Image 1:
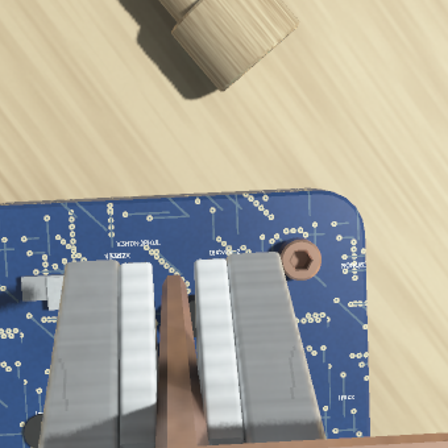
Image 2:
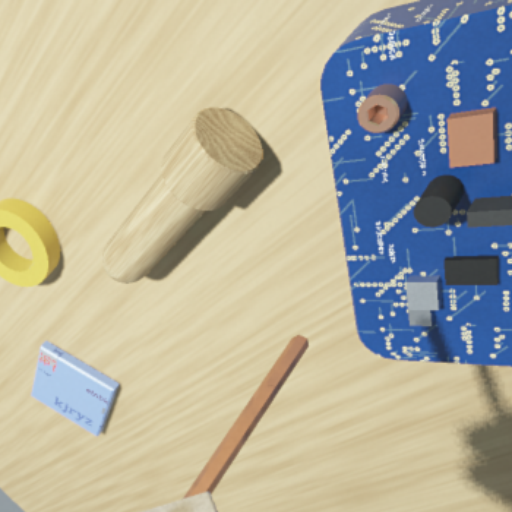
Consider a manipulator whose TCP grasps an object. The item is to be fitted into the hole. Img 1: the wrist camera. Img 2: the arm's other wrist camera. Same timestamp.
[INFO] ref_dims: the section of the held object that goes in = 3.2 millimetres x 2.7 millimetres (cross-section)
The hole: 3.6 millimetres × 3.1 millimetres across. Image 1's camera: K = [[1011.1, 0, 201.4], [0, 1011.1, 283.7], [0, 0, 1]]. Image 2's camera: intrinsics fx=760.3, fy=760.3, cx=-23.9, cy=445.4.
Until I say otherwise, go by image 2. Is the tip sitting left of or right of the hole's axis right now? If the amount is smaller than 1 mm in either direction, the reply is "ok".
right
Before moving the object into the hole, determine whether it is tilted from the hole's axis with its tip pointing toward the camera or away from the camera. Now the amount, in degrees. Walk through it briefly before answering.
If it were straight, the object would be seen about 43° from end-on
It's seen about 43° from end-on
Its back end leans 43 - 43 = 0°
Answer: 0°
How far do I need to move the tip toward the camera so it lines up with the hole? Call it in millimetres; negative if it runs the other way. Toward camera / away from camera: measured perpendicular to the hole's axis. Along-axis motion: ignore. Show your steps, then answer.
Tip at [300, 341], hole at [377, 115]
Gap along the axis ≈ 39.3 mm
Pushed straight in, it lands at [379, 224]
Its miss has a component of 95.6 px away from the camera
Scale that way ≈ 5.18 px/mm
Offset = 95.6 / 5.18 = 18.5 mm
Answer: 18.5
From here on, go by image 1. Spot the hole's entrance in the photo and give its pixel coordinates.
[301, 260]
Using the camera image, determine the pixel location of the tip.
[174, 285]
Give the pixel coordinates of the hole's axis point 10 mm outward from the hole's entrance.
[309, 266]
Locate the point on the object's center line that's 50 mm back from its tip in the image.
[177, 361]
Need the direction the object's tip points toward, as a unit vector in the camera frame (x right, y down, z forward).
[-0.03, -0.13, 0.99]
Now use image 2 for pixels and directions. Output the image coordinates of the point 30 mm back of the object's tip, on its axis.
[225, 454]
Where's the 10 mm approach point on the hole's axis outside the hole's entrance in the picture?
[357, 141]
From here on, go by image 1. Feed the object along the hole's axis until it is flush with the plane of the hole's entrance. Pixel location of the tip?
[172, 255]
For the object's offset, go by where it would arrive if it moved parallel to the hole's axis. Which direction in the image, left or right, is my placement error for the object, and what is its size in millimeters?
Left, 22.0 mm
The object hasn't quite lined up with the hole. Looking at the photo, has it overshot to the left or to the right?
It has overshot to the left.
